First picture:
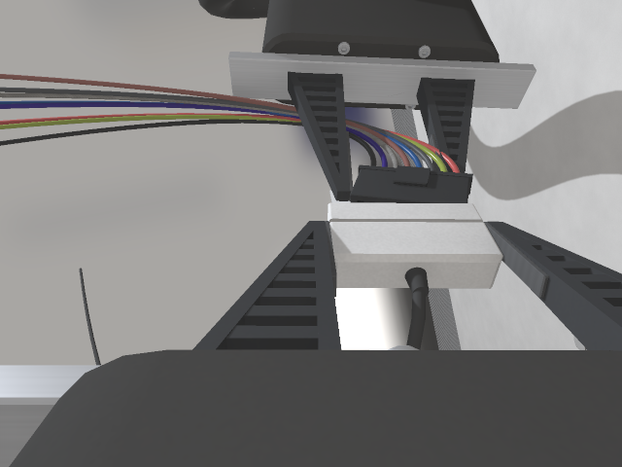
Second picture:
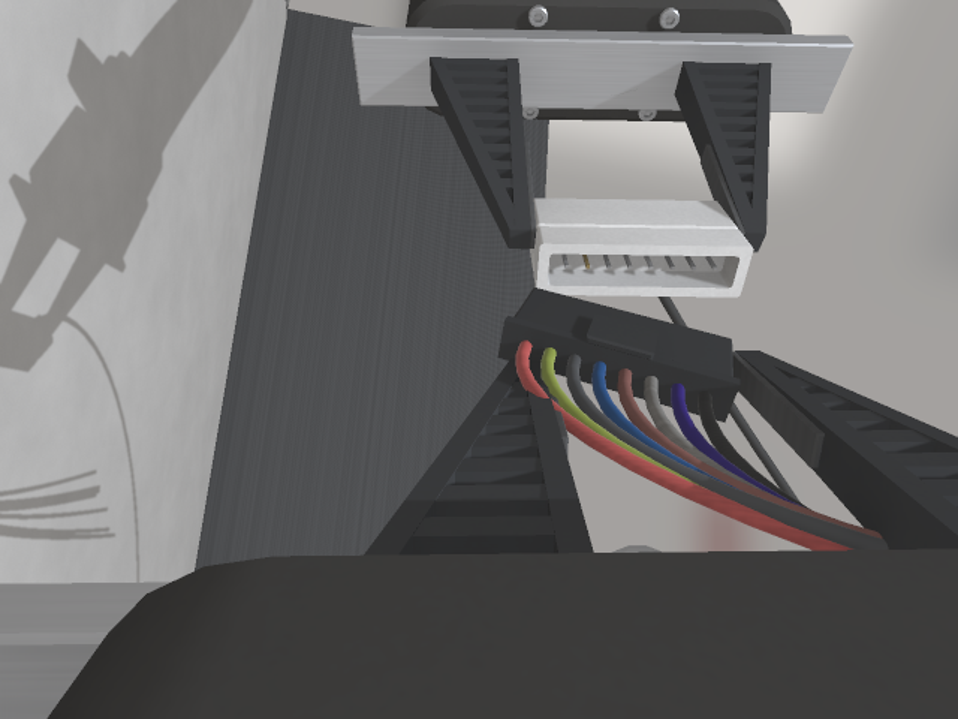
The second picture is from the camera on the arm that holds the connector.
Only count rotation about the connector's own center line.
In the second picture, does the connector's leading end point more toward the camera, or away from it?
away

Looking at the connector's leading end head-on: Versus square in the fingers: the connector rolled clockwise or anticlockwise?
anticlockwise
